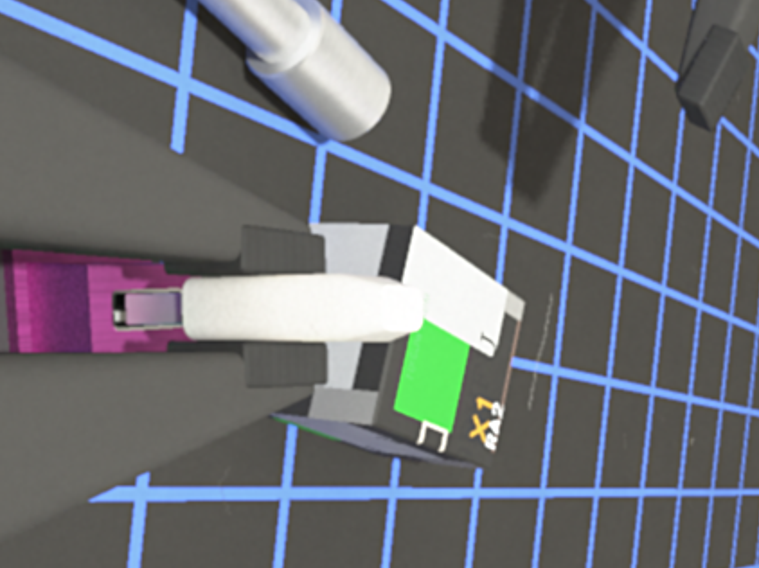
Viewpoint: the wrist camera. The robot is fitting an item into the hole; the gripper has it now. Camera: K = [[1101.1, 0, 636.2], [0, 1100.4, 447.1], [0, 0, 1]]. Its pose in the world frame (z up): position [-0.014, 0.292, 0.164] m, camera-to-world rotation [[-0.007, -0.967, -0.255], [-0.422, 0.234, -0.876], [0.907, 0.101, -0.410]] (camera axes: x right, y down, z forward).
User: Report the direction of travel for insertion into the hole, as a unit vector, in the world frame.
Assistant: [0.00, 0.00, -1.00]

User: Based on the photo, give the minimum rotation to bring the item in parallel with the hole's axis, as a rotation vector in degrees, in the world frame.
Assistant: [-1, -3, 0]

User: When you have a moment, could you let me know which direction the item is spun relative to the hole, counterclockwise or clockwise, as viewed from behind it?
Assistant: Clockwise

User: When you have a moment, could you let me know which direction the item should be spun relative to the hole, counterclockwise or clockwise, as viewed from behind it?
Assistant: Counterclockwise
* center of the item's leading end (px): [158, 310]
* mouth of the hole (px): [149, 309]
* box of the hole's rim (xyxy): [113, 291, 182, 328]
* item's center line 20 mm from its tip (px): [259, 309]
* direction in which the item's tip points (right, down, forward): [-0.91, -0.05, 0.41]
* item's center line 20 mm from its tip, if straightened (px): [258, 317]
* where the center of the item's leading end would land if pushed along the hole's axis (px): [150, 309]
